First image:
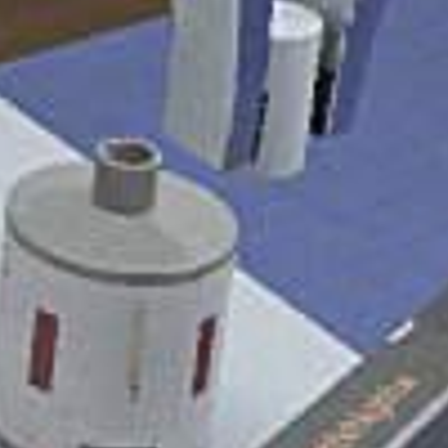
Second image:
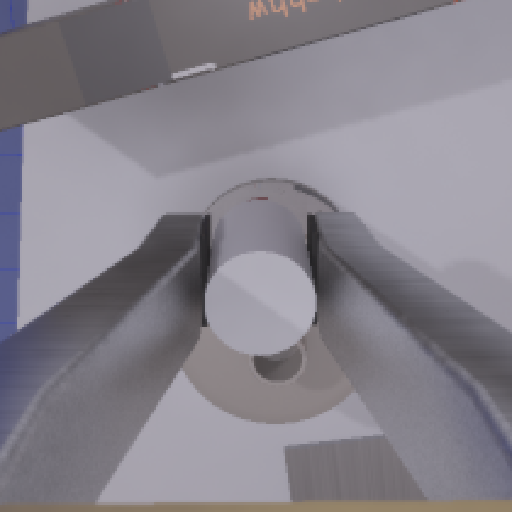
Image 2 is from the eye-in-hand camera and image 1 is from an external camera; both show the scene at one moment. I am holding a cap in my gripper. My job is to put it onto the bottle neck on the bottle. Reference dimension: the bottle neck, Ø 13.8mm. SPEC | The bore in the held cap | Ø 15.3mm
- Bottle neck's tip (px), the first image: (128, 152)
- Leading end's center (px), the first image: (256, 157)
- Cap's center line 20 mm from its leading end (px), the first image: (268, 68)
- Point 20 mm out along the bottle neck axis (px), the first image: (138, 67)
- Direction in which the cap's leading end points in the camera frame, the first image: [-0.09, 0.96, 0.25]
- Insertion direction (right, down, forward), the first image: [-0.09, 0.96, 0.25]
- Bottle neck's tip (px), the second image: (277, 359)
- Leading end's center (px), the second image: (259, 244)
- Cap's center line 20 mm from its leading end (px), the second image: (259, 280)
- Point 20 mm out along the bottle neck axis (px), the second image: (280, 403)
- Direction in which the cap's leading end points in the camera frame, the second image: [0.00, -0.25, 0.97]
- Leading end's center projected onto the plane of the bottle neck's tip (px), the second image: (258, 225)
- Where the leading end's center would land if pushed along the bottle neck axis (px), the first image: (249, 211)
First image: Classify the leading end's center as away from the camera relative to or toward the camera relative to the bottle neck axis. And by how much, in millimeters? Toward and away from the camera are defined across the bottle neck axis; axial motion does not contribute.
Toward, 18 mm
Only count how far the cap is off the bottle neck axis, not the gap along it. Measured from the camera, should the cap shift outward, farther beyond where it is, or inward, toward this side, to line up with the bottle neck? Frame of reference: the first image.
Outward
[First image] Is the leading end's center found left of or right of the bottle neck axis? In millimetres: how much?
Right, 27 mm
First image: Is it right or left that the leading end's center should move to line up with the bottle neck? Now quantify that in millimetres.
Left, 27 mm
